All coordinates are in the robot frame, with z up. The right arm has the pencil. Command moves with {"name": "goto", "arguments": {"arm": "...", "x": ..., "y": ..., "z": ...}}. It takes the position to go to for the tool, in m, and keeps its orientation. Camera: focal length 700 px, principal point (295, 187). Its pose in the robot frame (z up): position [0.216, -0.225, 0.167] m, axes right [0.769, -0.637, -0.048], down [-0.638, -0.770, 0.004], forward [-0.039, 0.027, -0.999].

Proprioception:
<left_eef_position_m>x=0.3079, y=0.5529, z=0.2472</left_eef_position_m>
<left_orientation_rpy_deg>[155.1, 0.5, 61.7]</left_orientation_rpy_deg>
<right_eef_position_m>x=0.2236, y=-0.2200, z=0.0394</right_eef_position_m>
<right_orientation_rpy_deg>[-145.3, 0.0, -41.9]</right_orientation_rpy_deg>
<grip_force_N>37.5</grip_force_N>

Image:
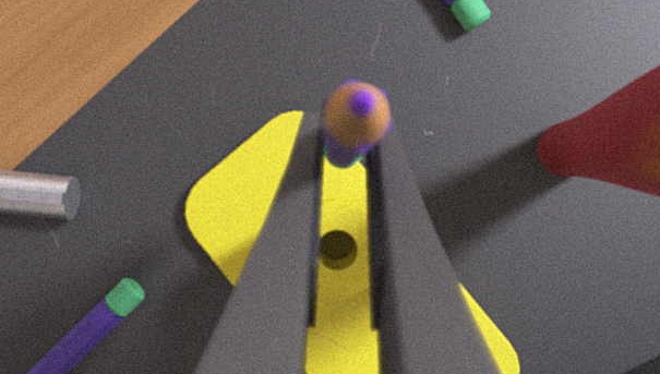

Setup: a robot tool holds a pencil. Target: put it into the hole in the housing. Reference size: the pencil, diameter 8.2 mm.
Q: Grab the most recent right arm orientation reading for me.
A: [-145.3, 0.0, -41.9]
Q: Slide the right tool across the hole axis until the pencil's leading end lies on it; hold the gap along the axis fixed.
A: {"name": "goto", "arguments": {"arm": "right", "x": 0.2084, "y": -0.2366, "z": 0.0394}}
